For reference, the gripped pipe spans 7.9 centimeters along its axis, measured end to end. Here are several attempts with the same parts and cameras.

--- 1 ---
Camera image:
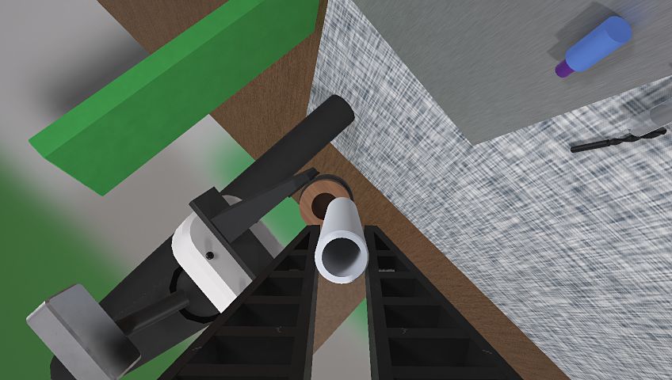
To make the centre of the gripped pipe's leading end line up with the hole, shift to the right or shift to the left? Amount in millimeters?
left, 7.9 mm

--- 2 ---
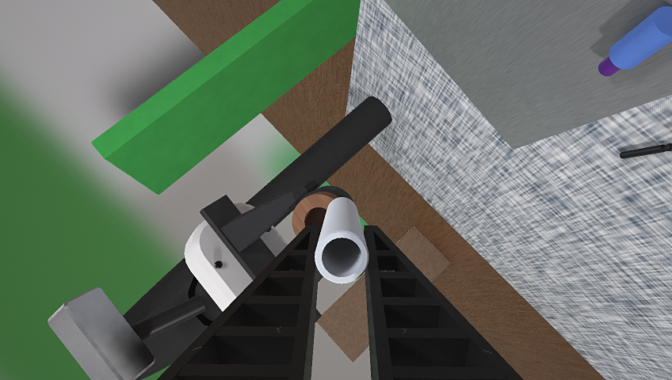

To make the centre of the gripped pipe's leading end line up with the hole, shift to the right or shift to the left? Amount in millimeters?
left, 11.7 mm
